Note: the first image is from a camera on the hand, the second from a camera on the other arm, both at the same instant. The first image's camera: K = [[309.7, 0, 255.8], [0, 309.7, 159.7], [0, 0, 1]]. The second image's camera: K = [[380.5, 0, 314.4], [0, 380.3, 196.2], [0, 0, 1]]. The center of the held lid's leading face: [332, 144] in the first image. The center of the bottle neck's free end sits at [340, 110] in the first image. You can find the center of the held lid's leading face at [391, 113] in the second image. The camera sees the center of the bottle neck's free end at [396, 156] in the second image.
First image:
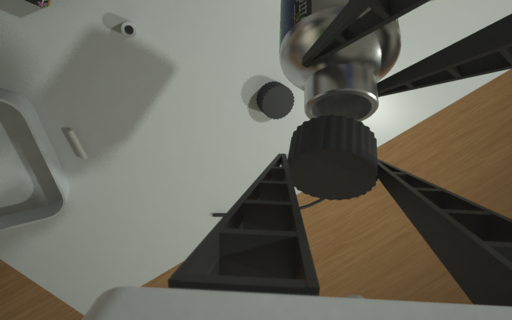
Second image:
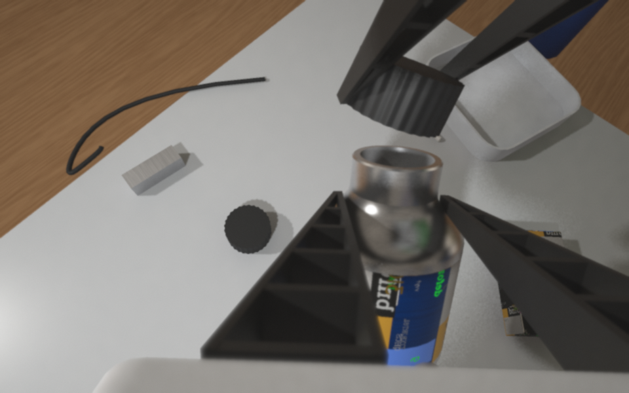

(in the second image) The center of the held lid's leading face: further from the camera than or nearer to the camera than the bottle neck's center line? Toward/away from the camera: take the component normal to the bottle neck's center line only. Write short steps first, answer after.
The second image: leading end at [391, 113], bottle neck at [396, 156]
The first image: leading end at [332, 144], bottle neck at [340, 110]
Let g be the gap along the axis, d the offset away from the second image's camera, and s the offset to the right in the second image
s ≈ -4.5 mm
In the second image it looks 17.5 mm out along the axis: 0.96 g + 0.26 d = 17.5
In the first image it looks -5.1 mm across the axis (right is positive): -0.89 d - 0.45 s = -5.1
Solving: g = 16.1 mm, d = 8.0 mm
Final answer: Further
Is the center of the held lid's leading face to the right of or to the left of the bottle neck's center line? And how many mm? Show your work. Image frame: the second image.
Leading end at [391, 113], bottle neck at [396, 156]
Gap along the axis ≈ 15.9 mm
Pushed straight on, it lands at [386, 150]
Its miss has a component of 10.7 px to the left
Scale that way ≈ 2.38 px/mm
Offset = 10.7 / 2.38 = 4.5 mm
Final answer: Left, 4.5 mm
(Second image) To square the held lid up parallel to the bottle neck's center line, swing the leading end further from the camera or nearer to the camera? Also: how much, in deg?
Nearer, 4°
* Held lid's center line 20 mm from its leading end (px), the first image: [330, 175]
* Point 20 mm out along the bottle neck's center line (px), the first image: [342, 145]
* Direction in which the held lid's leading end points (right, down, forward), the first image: [0.20, -0.79, 0.58]
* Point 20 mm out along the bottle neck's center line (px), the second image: [403, 107]
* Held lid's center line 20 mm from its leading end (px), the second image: [411, 66]
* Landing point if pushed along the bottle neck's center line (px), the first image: [331, 118]
